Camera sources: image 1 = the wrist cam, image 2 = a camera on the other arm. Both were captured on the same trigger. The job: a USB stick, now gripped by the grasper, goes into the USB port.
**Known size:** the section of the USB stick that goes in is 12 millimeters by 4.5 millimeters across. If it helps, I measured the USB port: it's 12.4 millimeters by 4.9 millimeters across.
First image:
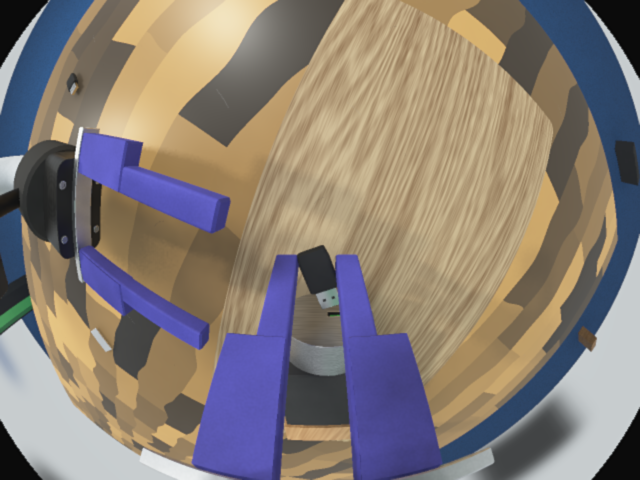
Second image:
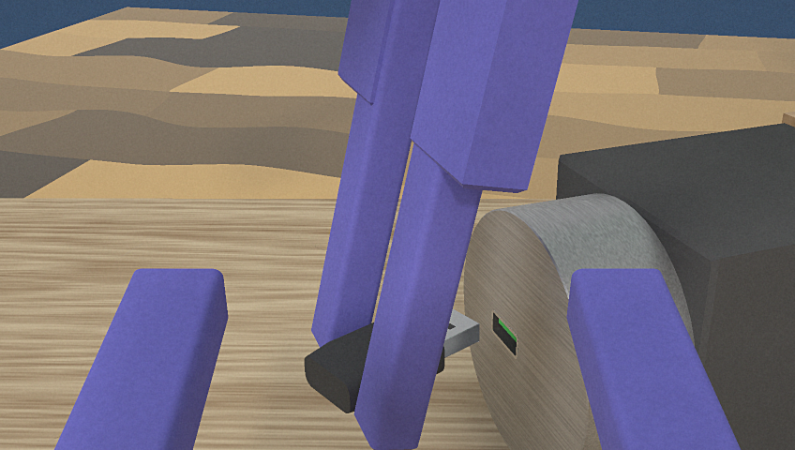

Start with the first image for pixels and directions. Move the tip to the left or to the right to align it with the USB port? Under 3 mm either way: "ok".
Right

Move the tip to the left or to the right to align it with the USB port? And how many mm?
Right, 3.6 mm

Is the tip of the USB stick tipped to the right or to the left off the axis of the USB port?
Right

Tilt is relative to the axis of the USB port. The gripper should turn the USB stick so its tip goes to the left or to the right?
So the tip goes to the left.

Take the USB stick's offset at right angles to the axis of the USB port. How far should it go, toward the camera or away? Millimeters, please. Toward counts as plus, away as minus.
-8.7 mm

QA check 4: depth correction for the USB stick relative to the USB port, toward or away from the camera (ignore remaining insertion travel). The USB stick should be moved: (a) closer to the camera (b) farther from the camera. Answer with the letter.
b

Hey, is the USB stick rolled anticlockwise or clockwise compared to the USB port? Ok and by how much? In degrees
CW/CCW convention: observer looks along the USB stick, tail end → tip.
Clockwise, 0.2°

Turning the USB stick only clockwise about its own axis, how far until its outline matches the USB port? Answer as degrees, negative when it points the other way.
-0.2
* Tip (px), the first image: (331, 304)
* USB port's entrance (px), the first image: (337, 314)
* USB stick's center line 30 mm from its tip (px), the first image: (314, 260)
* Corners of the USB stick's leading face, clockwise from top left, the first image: (322, 305), (341, 299), (341, 303), (322, 309)
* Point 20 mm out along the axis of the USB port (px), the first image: (338, 287)
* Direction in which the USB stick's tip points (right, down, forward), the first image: [0.34, 0.90, 0.27]
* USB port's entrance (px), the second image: (504, 333)
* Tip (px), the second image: (461, 321)
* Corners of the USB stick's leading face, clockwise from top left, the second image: (442, 302), (480, 323), (480, 341), (442, 319)
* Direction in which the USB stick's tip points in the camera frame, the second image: [0.77, -0.28, 0.57]
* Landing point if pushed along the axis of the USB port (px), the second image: (514, 311)
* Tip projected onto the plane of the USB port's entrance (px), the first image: (331, 321)

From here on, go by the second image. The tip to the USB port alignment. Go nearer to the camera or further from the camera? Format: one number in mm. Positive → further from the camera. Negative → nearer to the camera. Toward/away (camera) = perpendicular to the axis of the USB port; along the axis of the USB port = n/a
8.3

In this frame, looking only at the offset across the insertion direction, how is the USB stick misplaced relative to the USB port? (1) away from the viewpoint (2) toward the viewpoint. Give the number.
2
